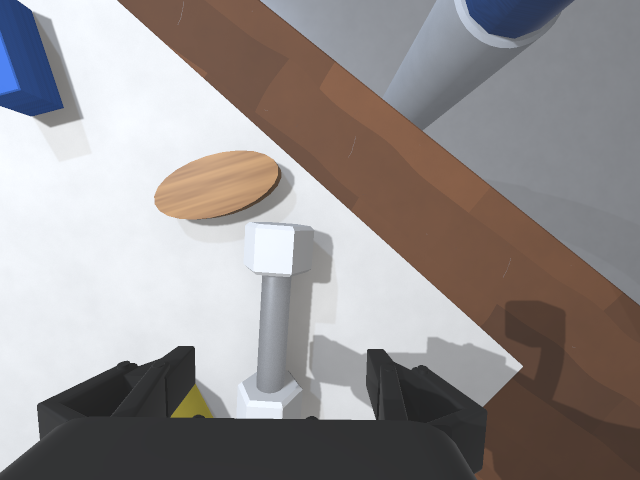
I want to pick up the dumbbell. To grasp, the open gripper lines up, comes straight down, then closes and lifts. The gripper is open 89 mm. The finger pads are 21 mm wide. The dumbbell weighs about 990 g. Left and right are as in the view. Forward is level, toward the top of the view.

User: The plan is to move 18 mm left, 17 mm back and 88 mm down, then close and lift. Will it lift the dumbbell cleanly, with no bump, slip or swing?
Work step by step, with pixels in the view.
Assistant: Open fingertips: (222, 325) and (326, 327)
Their height above the table: 20 mm
Way in: clear.
The fingers overlap it by 16 mm from their tips.
Width at the pads: 24 mm
Once gripped, the pads press on it head-on.
Weight: about 990 g
Center of mass: (273, 328), 0 mm horizontally from the middle of where it's gripped
The pads can hold that.
Answer: Yes

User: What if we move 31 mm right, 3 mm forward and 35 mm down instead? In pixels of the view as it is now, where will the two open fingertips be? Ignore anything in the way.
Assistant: (267, 330) and (403, 332)

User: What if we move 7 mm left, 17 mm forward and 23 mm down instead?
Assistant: (200, 316) and (349, 318)

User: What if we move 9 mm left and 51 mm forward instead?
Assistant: (172, 269) and (350, 272)

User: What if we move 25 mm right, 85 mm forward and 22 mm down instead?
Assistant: (250, 202) and (406, 205)

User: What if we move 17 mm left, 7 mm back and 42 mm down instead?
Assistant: (199, 340) and (330, 342)

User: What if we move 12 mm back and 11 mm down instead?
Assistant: (205, 373) and (362, 375)

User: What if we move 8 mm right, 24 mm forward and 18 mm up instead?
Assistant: (192, 338) and (393, 341)

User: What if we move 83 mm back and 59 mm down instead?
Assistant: (235, 423) and (350, 425)
